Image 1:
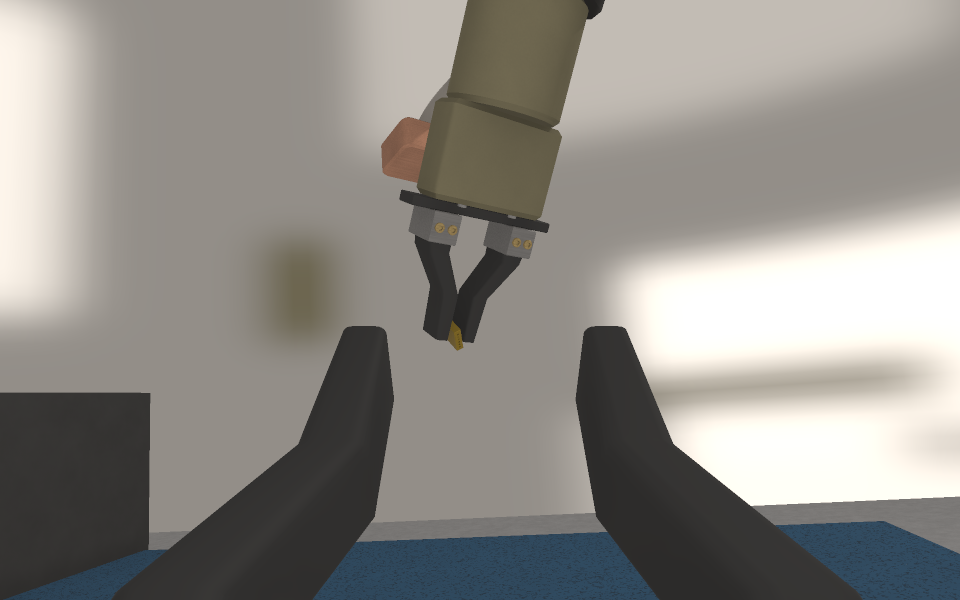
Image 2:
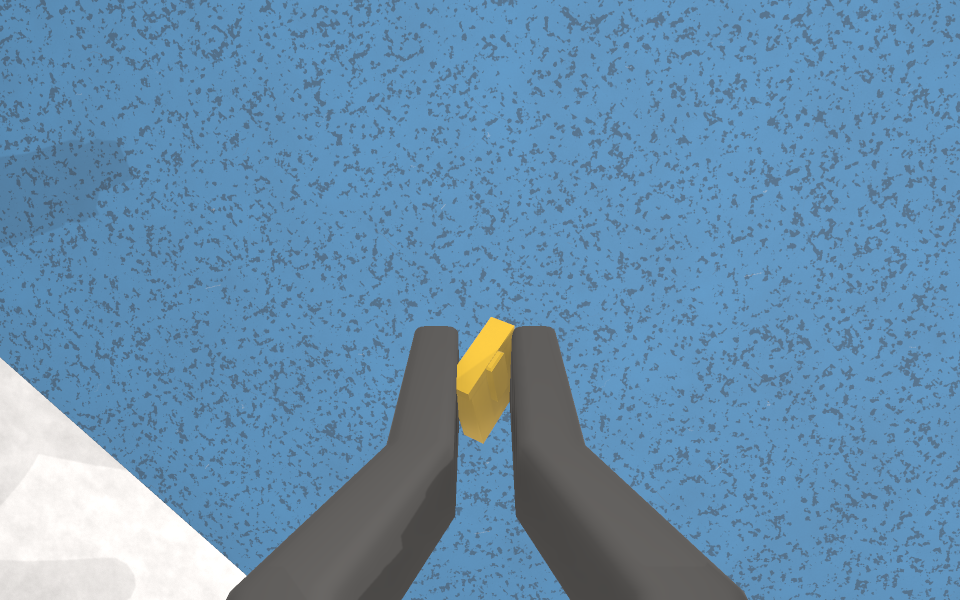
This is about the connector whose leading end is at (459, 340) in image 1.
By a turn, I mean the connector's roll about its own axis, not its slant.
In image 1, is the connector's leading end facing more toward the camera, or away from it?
toward
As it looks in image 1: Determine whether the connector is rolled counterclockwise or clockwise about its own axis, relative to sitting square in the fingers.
counterclockwise
